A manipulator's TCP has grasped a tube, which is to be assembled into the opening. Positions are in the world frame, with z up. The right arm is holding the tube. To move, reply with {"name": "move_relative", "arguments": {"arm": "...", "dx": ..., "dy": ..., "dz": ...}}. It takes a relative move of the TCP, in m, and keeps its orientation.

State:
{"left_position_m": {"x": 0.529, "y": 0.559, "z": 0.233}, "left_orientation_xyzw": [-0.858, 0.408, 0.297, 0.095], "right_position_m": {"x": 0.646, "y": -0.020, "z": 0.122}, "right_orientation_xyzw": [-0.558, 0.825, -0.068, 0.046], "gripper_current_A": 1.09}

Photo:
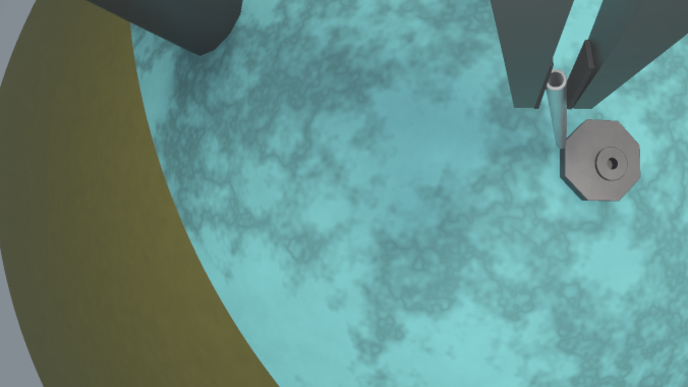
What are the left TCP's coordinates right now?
{"x": 0.529, "y": 0.559, "z": 0.233}
